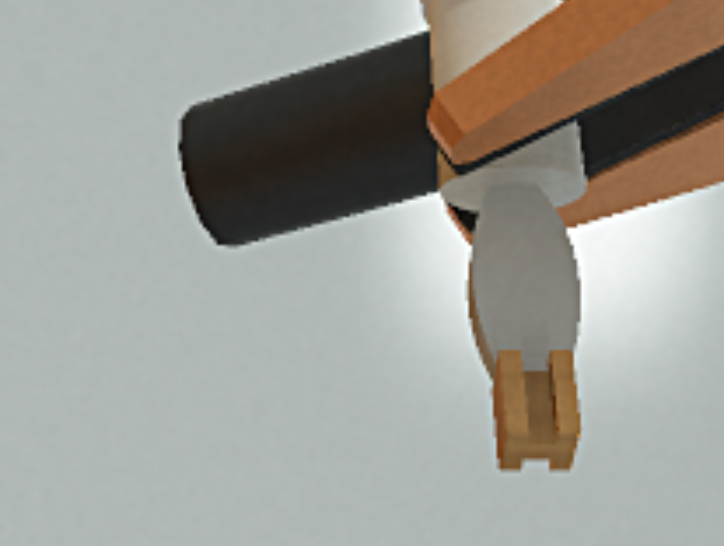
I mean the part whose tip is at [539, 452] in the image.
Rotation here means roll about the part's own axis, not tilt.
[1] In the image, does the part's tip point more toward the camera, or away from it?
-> Toward
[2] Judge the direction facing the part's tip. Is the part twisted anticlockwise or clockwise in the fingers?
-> Clockwise
